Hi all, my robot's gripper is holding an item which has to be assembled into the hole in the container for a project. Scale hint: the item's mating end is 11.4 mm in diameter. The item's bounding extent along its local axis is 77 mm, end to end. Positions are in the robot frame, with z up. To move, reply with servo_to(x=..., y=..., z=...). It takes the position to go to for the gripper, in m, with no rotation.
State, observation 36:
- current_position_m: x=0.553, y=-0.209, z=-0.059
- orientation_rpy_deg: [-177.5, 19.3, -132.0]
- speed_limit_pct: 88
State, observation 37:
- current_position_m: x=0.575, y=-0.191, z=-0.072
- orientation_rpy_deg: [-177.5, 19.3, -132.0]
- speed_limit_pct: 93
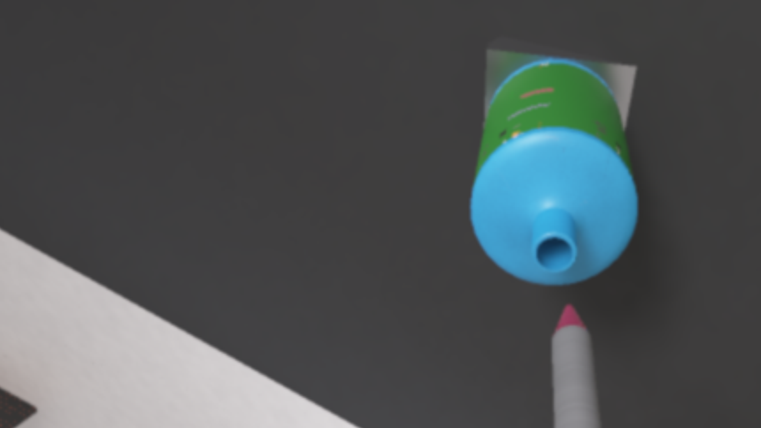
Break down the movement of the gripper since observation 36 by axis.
x=0.022, y=0.018, z=-0.013
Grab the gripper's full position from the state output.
x=0.575, y=-0.191, z=-0.072
